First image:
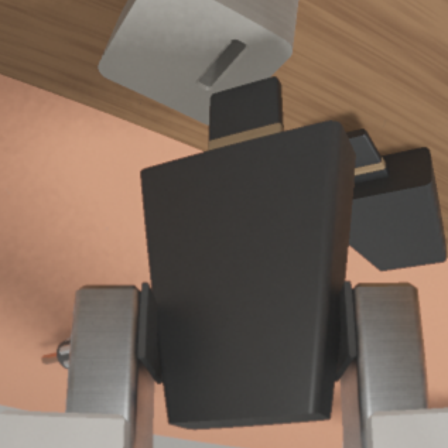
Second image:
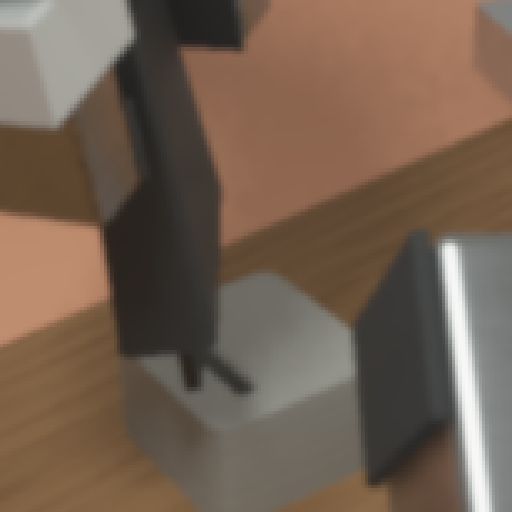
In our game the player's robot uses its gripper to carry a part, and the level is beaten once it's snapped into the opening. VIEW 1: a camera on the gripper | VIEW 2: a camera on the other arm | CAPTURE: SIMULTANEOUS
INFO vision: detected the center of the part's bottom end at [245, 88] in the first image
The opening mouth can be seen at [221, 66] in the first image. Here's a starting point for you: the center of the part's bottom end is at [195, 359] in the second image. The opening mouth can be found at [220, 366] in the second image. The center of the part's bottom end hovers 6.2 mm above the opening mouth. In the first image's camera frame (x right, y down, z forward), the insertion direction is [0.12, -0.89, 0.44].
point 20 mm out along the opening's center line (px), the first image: [208, 120]
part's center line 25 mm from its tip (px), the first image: [245, 168]
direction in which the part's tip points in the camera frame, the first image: [-0.01, -0.93, 0.37]
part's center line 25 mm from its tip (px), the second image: [172, 259]
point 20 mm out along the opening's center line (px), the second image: [215, 282]
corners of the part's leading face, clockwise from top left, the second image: [189, 329], [205, 327], [202, 390], [185, 392]
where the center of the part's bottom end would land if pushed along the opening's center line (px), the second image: [197, 384]
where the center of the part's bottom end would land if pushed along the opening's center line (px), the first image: [248, 72]
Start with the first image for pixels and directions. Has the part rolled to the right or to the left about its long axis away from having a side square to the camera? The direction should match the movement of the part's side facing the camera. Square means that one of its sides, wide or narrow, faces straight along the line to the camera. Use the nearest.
left
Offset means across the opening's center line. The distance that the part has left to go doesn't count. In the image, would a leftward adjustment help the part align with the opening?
Yes
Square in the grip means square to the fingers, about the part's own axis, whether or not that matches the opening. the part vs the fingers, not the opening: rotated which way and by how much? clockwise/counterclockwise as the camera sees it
counterclockwise, 23°
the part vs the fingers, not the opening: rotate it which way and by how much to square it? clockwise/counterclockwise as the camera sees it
clockwise, 23°
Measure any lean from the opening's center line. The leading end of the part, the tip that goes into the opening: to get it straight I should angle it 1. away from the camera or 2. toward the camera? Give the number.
1
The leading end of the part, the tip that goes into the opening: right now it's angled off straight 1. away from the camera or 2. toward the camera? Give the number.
2
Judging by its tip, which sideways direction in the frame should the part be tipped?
Right
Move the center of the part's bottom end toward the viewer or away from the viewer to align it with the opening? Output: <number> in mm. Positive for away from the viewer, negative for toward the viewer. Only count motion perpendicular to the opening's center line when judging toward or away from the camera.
-0.5
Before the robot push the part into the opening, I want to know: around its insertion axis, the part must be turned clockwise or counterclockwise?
Counterclockwise
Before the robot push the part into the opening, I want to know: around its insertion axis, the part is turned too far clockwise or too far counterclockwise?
Too far clockwise
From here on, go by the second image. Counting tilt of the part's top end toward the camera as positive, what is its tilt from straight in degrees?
5°
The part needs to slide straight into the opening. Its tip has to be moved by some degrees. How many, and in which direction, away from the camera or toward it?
5 degrees, toward the camera.
